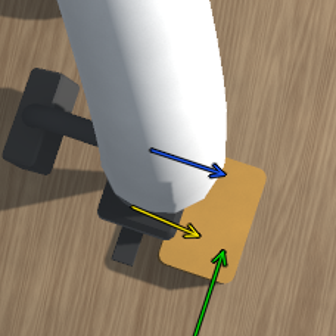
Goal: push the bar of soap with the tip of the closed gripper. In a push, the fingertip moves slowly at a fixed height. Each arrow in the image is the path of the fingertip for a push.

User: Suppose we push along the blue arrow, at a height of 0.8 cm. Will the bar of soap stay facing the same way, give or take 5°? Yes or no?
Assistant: No
